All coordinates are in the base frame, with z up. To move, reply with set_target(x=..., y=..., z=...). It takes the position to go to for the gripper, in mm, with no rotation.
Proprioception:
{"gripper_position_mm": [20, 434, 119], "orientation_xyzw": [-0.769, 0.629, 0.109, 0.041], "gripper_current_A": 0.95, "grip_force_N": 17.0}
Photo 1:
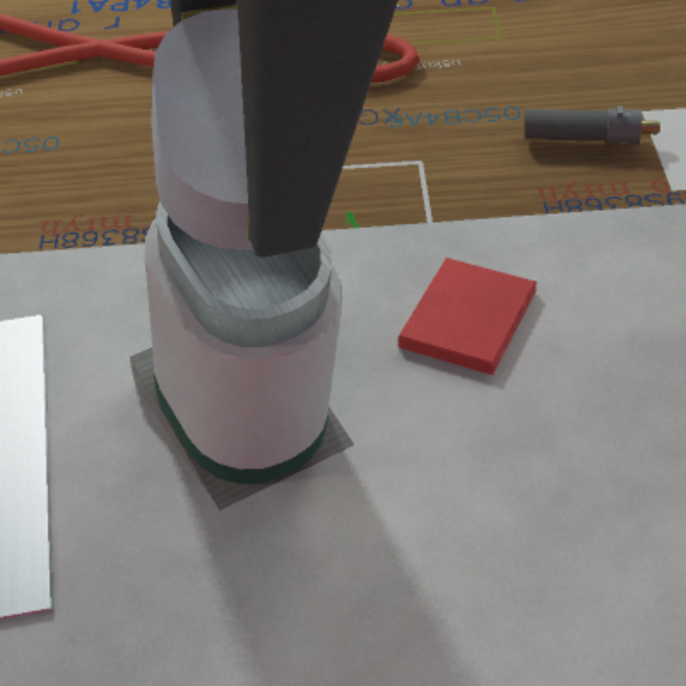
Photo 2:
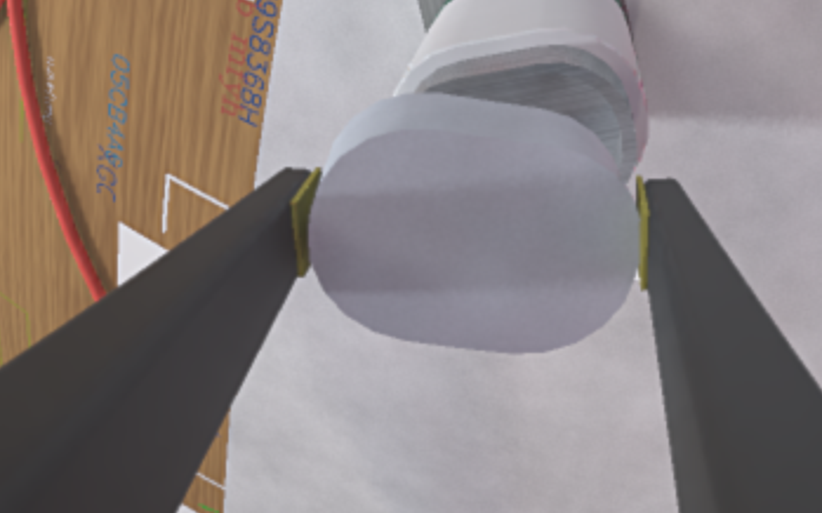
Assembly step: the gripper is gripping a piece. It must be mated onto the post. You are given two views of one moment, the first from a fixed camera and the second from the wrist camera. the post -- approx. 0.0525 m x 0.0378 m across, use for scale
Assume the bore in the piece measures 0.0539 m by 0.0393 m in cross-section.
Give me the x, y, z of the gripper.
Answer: [20, 434, 119]
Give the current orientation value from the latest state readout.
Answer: [-0.769, 0.629, 0.109, 0.041]
